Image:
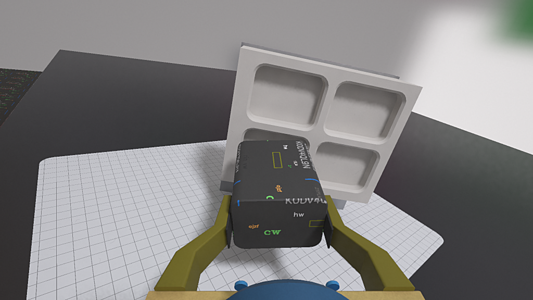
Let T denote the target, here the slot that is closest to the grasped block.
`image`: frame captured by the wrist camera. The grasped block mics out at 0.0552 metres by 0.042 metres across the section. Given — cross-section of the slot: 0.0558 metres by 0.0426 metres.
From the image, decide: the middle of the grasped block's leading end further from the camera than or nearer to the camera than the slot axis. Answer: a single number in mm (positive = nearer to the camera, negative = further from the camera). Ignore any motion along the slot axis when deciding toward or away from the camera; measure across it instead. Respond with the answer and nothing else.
1.9
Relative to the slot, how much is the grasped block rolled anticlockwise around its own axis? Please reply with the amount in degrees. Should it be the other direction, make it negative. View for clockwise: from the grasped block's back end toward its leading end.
11
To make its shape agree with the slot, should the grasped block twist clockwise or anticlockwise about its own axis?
clockwise
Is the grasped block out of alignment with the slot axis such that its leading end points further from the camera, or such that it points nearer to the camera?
nearer
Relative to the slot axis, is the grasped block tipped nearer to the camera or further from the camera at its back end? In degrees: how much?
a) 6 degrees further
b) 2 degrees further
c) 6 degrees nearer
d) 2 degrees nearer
a
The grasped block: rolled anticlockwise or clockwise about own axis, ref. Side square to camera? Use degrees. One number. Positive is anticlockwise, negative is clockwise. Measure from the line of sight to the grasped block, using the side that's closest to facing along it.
-6
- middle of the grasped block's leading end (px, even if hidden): (271, 162)
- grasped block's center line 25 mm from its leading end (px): (273, 181)
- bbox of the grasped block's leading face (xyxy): [238, 140, 306, 181]
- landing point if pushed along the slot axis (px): (271, 154)
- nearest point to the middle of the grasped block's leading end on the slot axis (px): (273, 163)
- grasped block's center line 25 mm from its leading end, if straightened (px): (273, 178)
